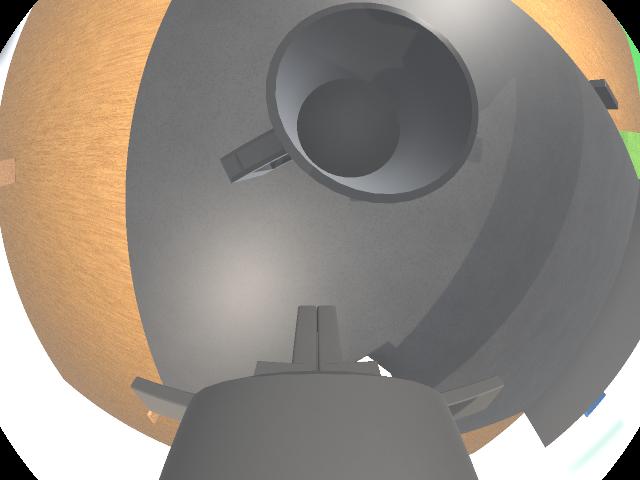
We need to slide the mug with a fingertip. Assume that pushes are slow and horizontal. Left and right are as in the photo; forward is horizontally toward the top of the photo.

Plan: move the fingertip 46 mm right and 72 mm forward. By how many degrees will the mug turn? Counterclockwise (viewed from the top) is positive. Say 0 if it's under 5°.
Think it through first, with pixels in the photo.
The push goes from (316, 315) to (424, 169).
In the photo, it goes mostly up.
The center of mass is at (349, 120). Projected to the push's height, it's at (362, 104).
The push's line passes right of the center of mass.
Pushing up, right of the center of mass, turns it counterclockwise.
Answer: 20
